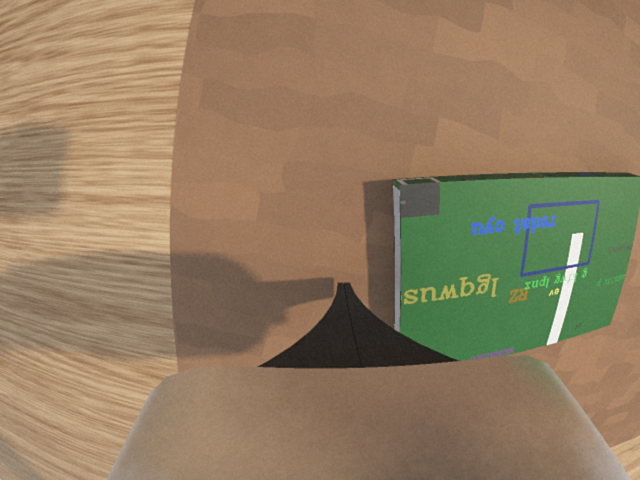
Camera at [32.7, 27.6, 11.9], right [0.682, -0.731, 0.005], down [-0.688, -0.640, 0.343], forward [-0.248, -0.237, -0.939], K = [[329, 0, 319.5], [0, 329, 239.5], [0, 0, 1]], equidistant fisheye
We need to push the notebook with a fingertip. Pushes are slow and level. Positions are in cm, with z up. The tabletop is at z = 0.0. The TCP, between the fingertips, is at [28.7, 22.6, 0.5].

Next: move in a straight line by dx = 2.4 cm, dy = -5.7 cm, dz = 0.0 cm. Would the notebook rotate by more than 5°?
Yes

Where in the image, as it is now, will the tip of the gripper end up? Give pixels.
[467, 328]

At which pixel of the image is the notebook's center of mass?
[535, 269]

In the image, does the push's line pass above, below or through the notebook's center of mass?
Below it

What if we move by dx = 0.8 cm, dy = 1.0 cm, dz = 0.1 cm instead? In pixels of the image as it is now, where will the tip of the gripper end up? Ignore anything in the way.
[338, 263]

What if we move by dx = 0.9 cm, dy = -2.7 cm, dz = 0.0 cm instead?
[403, 314]

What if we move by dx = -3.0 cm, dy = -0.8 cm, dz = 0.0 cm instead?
[306, 346]
